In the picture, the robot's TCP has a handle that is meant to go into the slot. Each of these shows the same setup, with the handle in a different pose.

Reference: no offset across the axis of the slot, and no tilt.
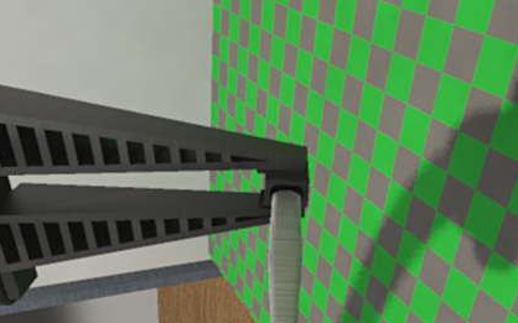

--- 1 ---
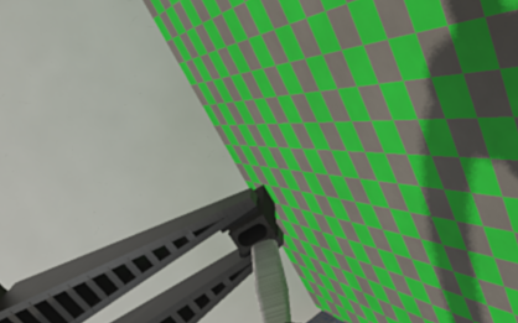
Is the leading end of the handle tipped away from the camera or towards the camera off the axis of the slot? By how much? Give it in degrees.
Away, 6°
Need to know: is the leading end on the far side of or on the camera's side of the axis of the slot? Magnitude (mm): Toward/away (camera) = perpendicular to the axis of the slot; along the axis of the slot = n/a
Far side, 0.7 mm
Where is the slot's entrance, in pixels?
(252, 235)
